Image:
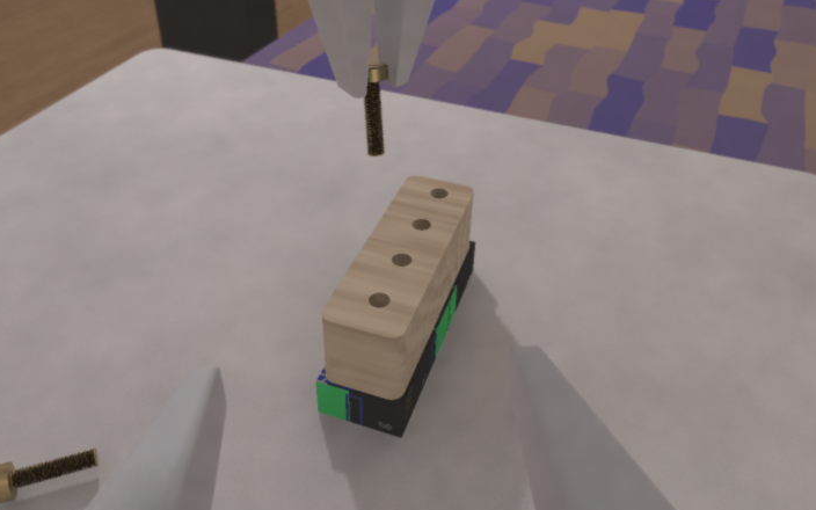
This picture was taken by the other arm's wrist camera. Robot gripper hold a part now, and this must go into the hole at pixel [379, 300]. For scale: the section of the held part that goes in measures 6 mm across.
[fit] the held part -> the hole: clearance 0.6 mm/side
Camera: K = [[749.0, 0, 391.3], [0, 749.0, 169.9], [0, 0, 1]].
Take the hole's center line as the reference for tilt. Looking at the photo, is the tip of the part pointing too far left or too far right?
It's pointing too far right.

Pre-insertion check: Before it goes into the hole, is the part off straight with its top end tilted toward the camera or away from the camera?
Its top end is tilted 17° away from the camera.

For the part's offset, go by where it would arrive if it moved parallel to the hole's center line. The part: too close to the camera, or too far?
Too far

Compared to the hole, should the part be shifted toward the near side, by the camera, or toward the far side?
Toward the near side, 28 mm.

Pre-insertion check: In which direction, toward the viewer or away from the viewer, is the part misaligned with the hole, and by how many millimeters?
Away from the viewer, 28 mm

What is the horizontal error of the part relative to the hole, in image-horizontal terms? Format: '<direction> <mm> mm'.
left 1 mm
